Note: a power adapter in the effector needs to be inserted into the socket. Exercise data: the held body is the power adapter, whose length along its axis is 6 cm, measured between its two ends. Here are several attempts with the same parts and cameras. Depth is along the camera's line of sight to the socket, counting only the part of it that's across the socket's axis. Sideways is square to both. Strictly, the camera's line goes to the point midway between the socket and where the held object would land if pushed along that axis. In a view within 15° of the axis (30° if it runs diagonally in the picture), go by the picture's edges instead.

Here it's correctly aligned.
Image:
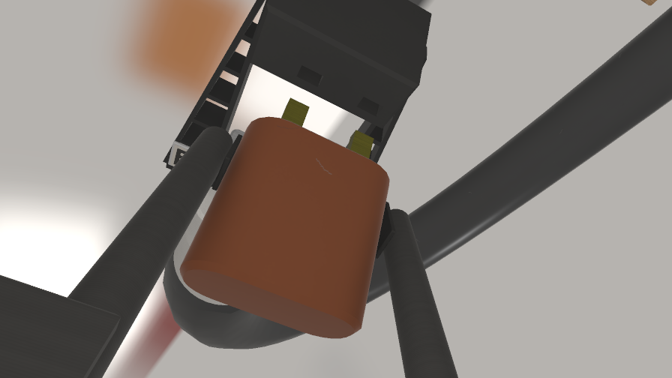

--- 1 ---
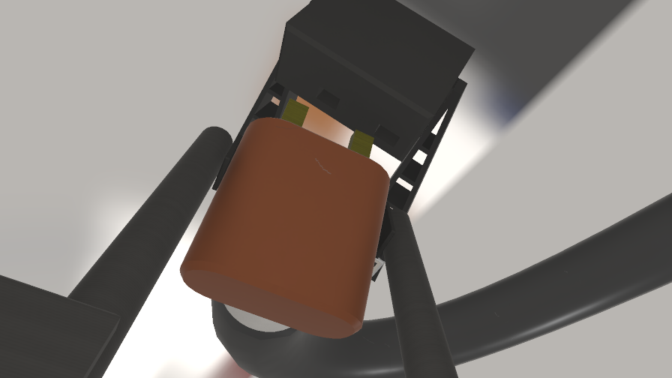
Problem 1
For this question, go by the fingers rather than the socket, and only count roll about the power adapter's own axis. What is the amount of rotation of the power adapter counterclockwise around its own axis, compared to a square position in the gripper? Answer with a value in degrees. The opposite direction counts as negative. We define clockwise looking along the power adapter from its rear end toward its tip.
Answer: 1
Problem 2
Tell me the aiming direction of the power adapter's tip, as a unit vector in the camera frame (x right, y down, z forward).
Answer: [0.23, -0.80, 0.56]

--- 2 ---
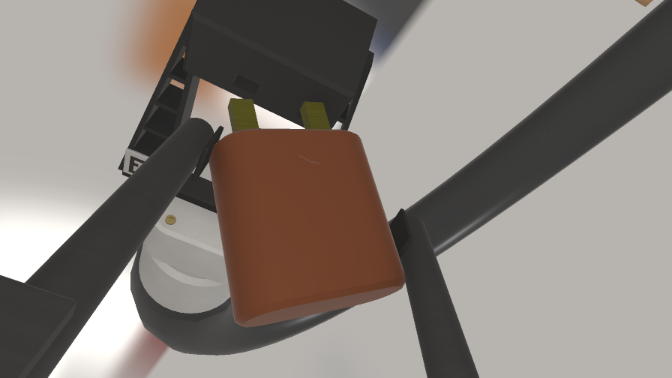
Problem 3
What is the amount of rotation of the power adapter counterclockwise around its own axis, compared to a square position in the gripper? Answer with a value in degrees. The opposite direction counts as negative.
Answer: 0
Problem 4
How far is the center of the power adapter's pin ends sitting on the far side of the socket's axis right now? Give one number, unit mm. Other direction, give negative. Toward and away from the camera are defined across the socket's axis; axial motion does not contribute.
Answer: -6.3
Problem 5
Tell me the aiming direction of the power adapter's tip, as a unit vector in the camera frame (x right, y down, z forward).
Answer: [-0.25, -0.89, 0.37]

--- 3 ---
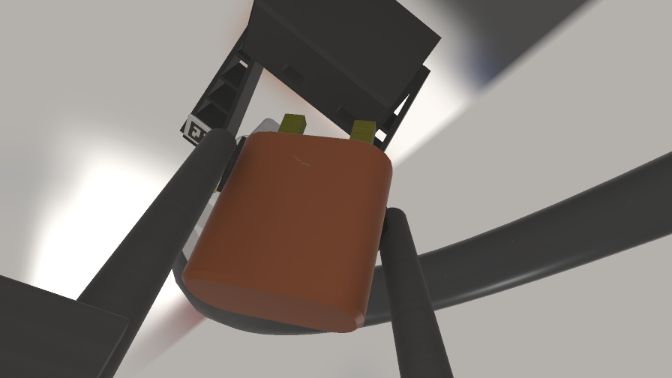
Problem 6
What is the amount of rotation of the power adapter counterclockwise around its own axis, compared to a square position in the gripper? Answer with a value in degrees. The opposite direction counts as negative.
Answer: 30
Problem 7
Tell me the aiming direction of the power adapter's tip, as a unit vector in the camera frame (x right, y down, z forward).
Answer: [0.23, -0.80, 0.56]
